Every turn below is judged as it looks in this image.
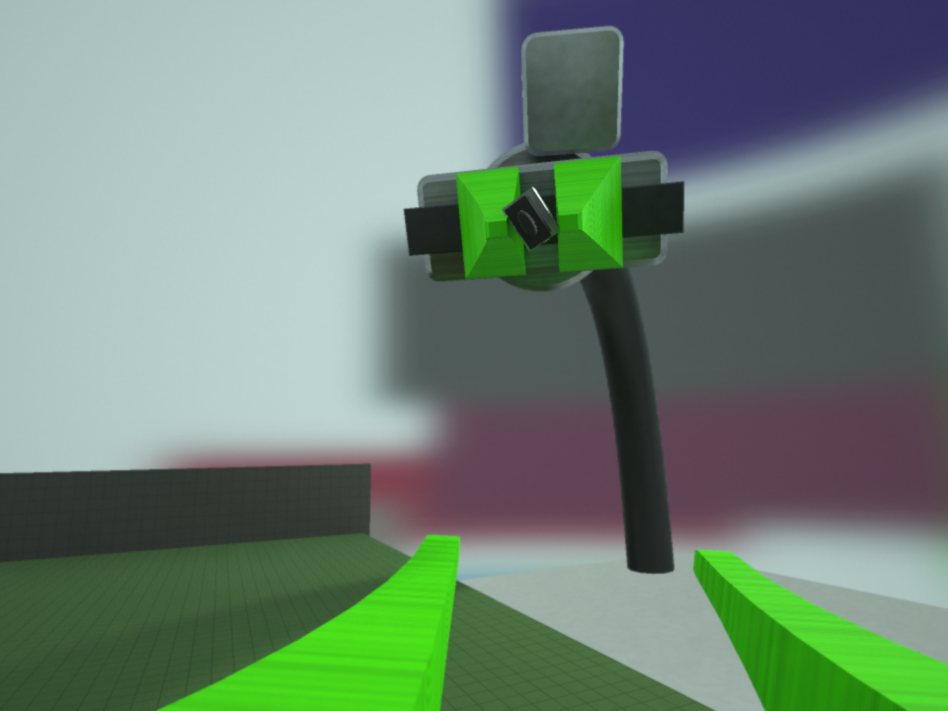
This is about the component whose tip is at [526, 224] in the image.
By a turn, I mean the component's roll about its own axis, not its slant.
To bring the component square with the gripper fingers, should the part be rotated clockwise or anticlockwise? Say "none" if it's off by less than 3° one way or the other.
clockwise
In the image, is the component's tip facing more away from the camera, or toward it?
toward
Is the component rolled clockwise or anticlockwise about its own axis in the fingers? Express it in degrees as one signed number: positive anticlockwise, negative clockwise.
30
